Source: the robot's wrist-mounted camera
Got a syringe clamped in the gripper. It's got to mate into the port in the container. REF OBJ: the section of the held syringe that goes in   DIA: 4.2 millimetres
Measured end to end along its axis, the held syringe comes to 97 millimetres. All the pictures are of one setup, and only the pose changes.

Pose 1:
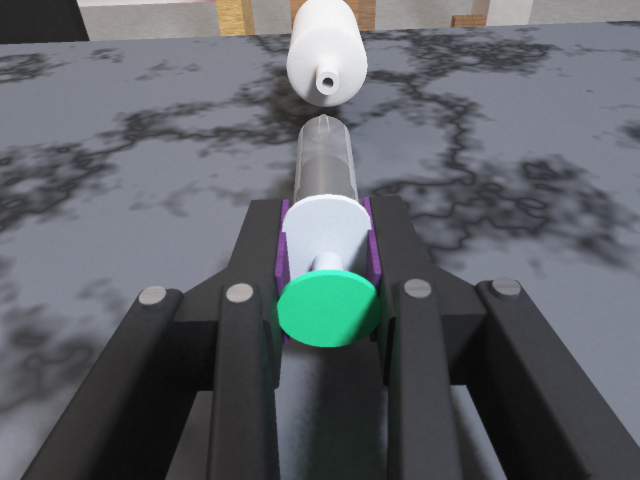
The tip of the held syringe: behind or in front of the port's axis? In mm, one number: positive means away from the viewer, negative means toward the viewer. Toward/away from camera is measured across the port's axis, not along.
3.8
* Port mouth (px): x=327, y=83
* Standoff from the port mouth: 26.7 mm

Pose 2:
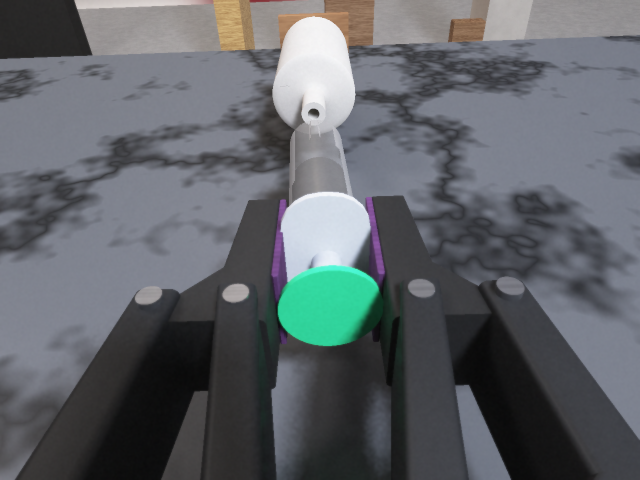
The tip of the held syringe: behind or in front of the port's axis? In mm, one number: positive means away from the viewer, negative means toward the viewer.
-2.1
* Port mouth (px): x=313, y=113
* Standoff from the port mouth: 14.3 mm

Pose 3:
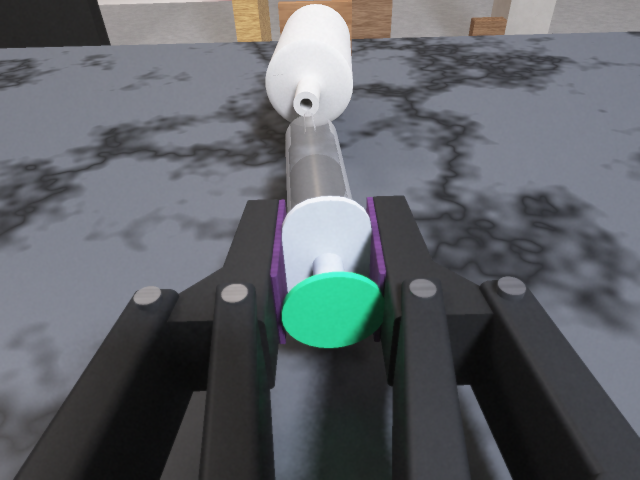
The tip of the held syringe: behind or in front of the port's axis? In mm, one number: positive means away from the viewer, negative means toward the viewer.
1.8
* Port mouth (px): x=306, y=104
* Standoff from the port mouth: 5.9 mm

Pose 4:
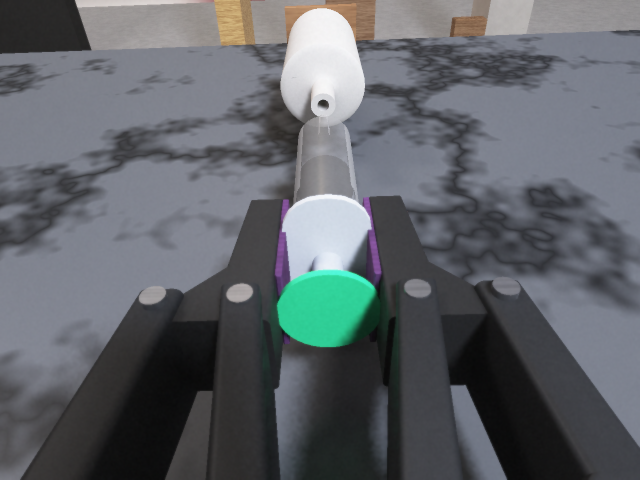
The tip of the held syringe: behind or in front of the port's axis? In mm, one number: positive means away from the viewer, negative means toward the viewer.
0.0
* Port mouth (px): x=323, y=105
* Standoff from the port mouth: 12.6 mm

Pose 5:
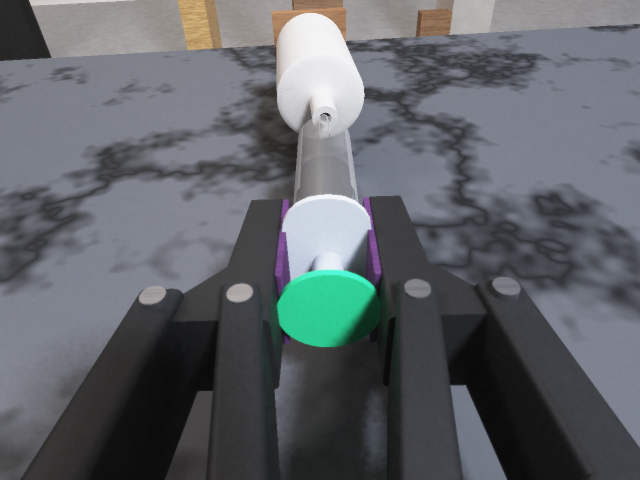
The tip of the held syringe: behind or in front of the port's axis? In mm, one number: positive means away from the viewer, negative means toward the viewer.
-1.3
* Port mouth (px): x=325, y=118
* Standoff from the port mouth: 2.3 mm

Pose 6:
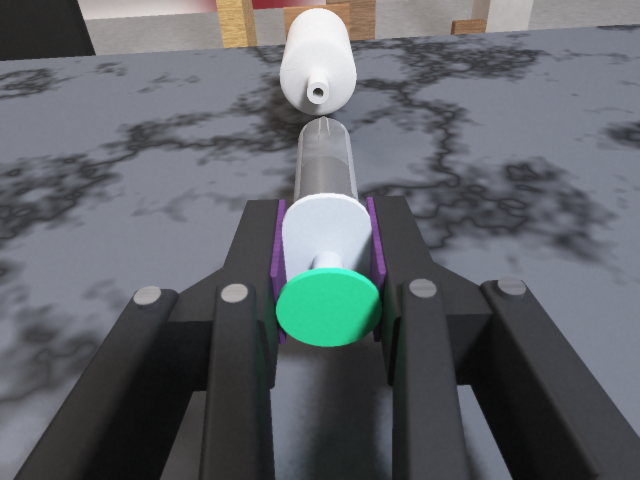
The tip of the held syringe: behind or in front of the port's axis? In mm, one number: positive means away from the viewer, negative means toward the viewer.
-1.4
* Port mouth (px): x=318, y=93
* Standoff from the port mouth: 34.1 mm

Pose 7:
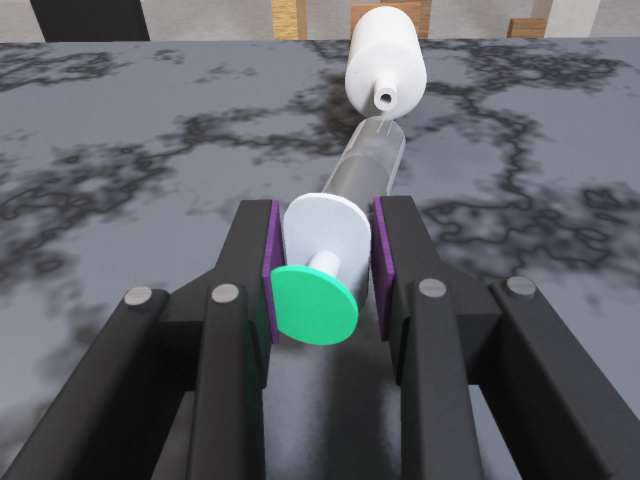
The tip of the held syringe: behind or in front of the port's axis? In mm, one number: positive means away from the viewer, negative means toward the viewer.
-2.2
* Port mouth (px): x=385, y=99
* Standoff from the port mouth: 25.4 mm

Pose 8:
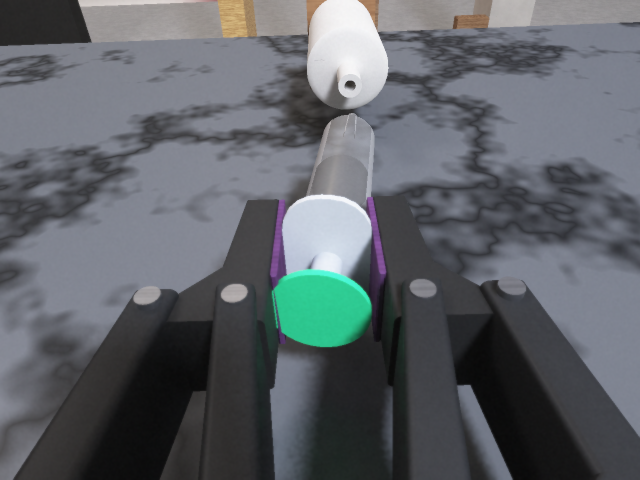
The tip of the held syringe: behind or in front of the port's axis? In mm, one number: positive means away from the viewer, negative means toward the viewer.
2.9
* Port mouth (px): x=350, y=86
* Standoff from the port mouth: 24.7 mm
